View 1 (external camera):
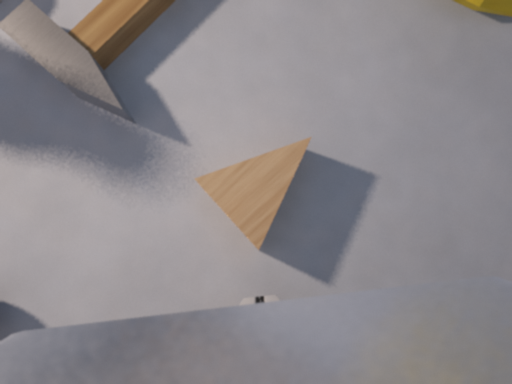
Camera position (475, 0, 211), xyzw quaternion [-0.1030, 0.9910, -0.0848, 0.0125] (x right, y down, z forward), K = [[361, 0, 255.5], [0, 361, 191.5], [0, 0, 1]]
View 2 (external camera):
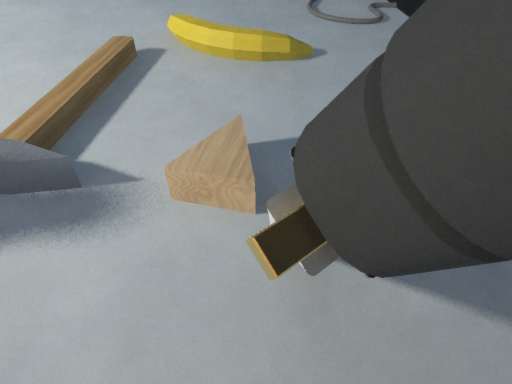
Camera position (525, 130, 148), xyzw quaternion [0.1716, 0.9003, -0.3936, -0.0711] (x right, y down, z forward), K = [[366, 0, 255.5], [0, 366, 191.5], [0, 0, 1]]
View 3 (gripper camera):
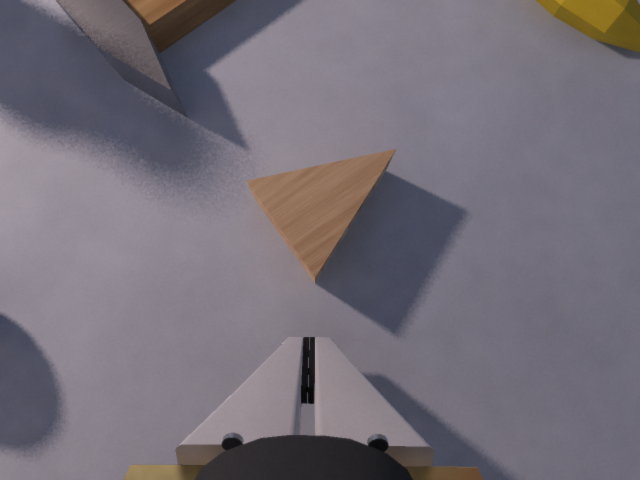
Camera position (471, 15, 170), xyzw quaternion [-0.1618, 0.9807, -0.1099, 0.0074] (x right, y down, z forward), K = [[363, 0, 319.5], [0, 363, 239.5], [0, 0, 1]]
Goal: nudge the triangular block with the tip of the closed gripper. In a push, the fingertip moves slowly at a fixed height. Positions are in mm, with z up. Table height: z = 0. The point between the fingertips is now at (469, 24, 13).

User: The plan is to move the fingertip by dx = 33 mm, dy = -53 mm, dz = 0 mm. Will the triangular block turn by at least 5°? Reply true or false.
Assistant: true

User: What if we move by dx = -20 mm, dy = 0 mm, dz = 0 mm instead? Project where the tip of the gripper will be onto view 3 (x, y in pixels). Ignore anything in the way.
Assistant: (354, 360)

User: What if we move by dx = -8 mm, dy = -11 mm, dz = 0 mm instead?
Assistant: (336, 324)

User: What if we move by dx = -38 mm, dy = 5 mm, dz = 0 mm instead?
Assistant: (394, 388)

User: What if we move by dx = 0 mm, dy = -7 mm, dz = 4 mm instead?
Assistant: (313, 329)
